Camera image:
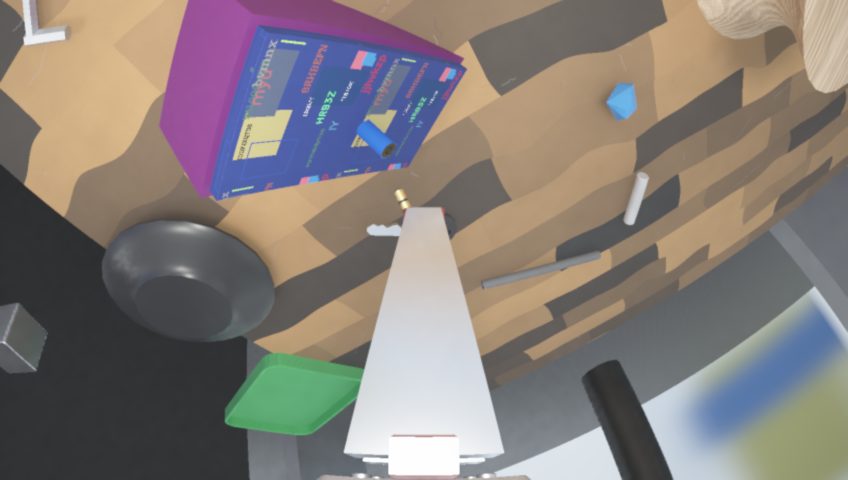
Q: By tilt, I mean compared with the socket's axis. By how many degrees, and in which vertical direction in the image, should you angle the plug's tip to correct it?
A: 19° down
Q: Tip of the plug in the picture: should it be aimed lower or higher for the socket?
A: lower
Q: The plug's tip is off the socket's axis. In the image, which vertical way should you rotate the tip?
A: Down
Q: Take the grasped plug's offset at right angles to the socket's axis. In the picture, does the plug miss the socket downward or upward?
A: It misses downward in the picture.
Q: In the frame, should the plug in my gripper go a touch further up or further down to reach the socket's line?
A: up
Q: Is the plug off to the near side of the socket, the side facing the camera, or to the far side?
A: near
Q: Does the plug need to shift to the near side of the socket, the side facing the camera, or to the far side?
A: far
